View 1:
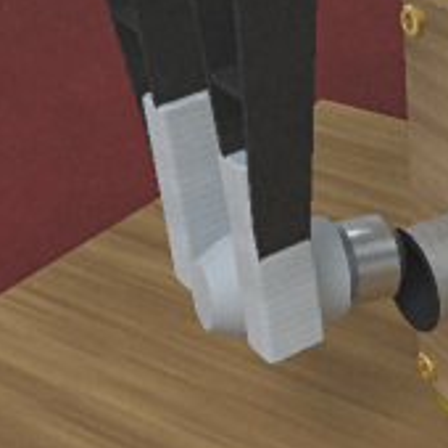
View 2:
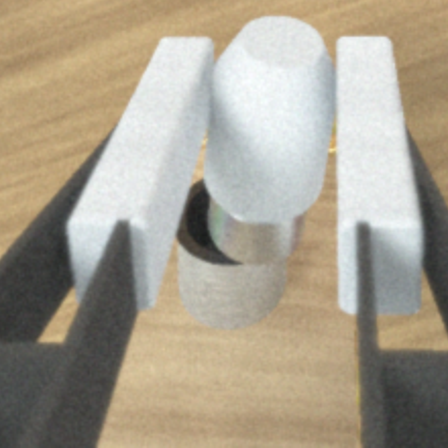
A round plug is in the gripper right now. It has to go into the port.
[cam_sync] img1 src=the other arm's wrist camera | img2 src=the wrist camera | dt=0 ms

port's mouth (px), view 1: (410, 280)
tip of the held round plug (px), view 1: (393, 253)
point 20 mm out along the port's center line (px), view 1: (323, 312)
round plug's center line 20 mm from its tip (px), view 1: (301, 273)
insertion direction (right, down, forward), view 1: [0.85, -0.26, 0.46]
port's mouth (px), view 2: (233, 214)
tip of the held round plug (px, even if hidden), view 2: (255, 231)
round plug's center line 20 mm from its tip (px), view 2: (267, 142)
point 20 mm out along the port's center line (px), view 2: (233, 121)
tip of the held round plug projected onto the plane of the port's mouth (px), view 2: (255, 235)
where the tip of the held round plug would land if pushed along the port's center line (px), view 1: (396, 251)
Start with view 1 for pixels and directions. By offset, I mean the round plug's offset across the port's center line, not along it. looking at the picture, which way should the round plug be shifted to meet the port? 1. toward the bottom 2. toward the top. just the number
1
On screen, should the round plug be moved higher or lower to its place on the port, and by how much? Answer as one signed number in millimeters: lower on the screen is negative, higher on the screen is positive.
-6 mm
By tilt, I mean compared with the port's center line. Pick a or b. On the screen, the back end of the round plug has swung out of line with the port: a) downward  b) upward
b
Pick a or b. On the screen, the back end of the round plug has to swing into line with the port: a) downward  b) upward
a
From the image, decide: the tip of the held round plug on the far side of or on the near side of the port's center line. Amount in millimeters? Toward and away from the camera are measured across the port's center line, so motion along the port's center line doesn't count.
1 mm to the far side
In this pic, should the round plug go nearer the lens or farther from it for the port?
Nearer
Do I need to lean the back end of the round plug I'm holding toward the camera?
Yes.
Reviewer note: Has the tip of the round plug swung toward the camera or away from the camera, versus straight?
The tip has swung 2.2° toward the camera.
